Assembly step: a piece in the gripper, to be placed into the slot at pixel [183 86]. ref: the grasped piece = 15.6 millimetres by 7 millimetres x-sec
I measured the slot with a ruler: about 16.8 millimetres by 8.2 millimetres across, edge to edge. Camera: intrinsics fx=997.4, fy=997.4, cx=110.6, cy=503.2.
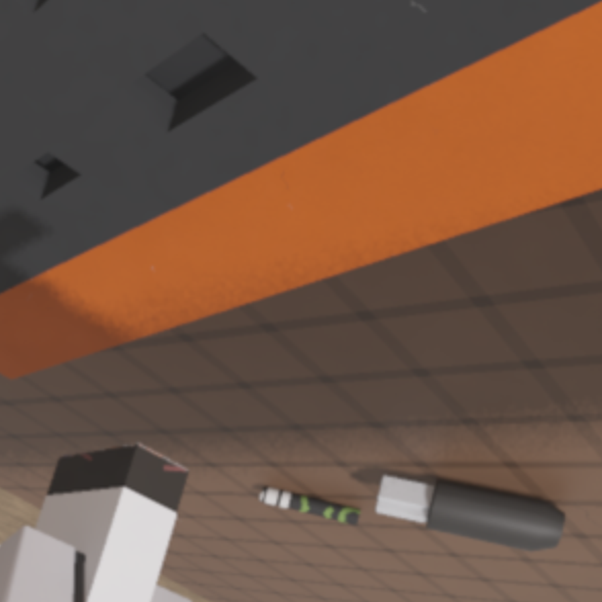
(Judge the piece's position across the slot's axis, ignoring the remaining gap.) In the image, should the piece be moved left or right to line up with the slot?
Left
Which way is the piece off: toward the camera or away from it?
Away from the camera, 4 mm.
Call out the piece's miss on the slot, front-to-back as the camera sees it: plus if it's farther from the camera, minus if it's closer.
+4 mm
